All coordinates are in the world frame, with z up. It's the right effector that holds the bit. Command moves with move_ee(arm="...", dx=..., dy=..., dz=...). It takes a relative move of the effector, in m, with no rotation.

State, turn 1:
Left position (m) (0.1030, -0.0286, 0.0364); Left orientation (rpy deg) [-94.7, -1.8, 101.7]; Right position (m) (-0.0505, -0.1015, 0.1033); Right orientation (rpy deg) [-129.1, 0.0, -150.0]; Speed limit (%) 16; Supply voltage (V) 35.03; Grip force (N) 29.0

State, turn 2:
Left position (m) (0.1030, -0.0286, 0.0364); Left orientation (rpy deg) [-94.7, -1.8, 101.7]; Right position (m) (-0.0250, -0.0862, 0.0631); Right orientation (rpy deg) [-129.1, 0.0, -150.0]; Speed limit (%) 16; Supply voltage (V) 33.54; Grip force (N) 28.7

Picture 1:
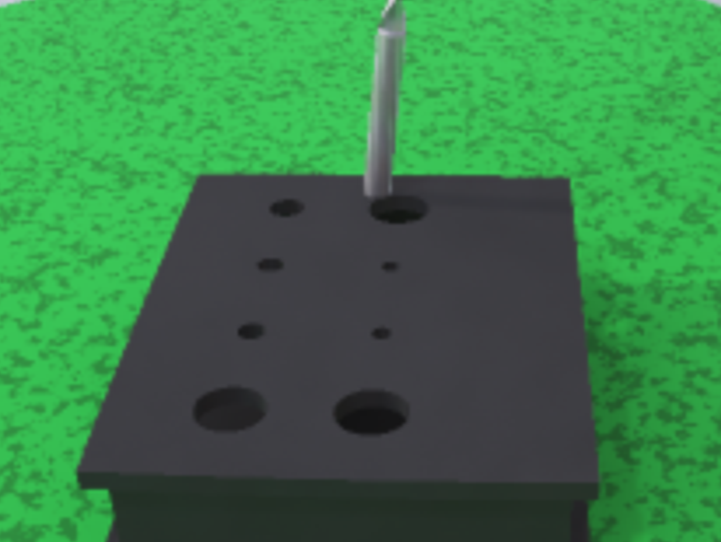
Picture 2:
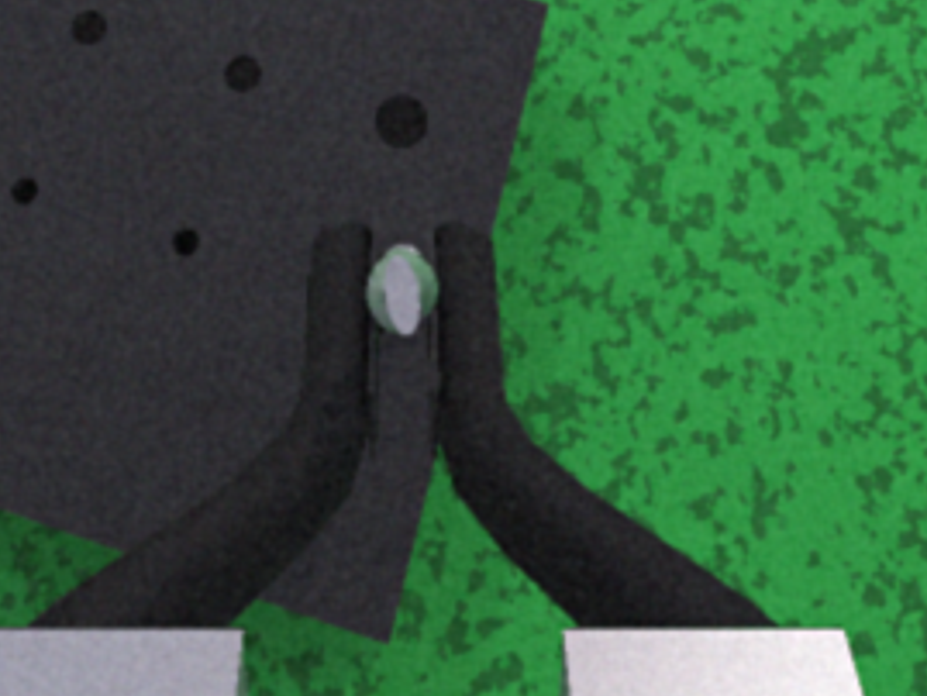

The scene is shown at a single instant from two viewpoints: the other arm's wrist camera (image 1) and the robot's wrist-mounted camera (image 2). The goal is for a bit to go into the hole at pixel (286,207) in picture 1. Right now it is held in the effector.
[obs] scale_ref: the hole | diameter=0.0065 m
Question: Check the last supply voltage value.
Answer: 33.54 V
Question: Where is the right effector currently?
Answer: (-0.0250, -0.0862, 0.0631)
